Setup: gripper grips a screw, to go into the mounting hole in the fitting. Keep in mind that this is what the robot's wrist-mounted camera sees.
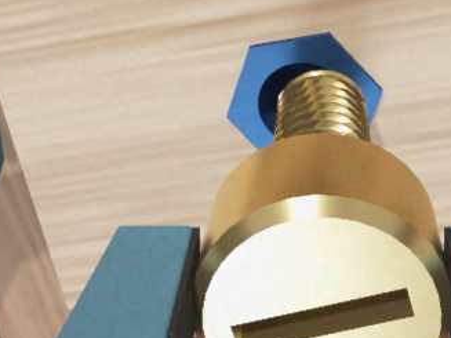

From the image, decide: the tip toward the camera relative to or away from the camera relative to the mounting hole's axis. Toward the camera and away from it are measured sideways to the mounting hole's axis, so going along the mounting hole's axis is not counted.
Toward

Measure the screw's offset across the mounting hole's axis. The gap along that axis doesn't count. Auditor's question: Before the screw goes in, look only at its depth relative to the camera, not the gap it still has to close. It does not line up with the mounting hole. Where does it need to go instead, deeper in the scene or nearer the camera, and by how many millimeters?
Deeper in the scene, 4.0 mm

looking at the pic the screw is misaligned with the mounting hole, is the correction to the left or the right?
to the left

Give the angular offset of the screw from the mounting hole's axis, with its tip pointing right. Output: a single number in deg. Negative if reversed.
-3

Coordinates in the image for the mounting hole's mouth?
[303, 105]

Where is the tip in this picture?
[322, 109]

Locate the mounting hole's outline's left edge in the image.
[257, 98]

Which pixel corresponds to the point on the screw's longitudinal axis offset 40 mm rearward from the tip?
[322, 290]

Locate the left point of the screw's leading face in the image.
[280, 104]

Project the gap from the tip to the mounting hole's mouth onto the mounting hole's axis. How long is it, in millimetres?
7.1 mm

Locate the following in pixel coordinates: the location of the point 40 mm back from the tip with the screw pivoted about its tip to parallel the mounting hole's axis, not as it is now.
[303, 288]

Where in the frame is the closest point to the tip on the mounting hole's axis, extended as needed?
[300, 126]

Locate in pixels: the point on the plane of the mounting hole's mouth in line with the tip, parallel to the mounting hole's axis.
[324, 88]
